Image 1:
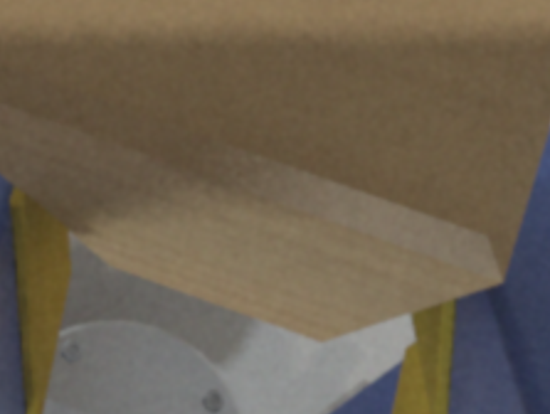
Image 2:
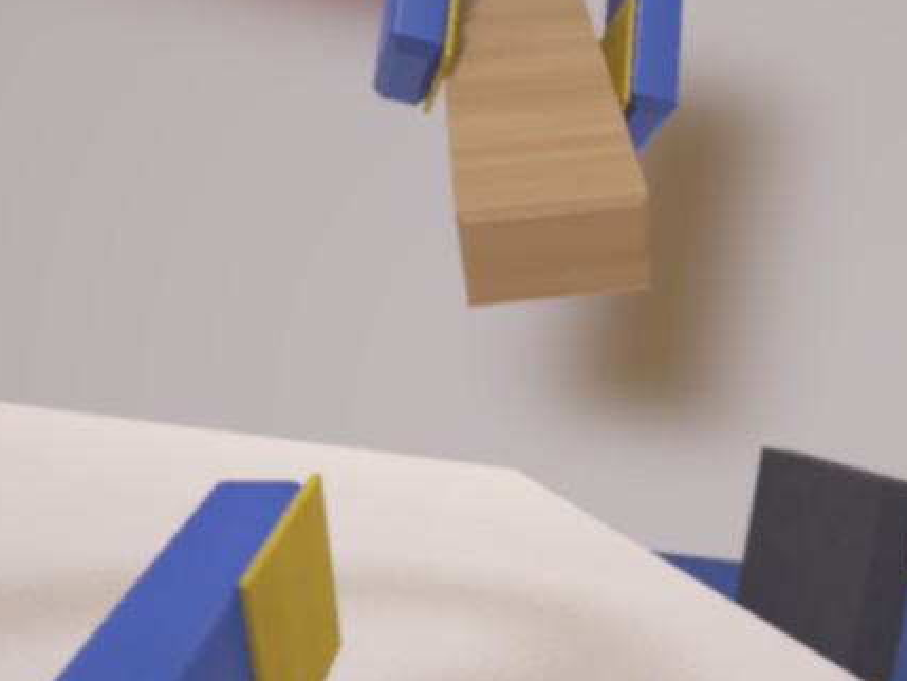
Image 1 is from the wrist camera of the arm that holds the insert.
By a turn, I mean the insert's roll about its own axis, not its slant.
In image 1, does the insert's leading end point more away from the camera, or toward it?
Away
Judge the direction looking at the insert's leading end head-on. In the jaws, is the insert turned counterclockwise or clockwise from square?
Counterclockwise
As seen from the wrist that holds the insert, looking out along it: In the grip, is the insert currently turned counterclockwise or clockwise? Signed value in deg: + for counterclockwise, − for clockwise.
-20
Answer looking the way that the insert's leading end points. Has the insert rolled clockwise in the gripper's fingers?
Yes
